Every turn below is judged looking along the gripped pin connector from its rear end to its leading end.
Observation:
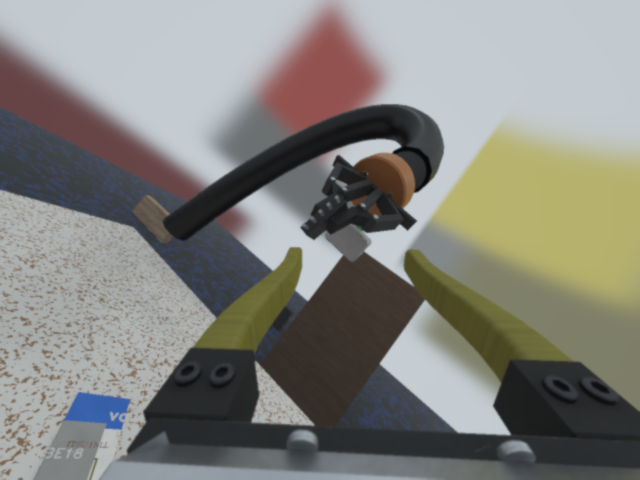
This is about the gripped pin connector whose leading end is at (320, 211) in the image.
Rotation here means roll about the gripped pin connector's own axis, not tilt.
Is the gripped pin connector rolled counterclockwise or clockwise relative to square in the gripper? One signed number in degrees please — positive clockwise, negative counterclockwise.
-6

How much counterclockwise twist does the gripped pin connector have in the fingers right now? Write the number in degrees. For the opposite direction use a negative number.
6
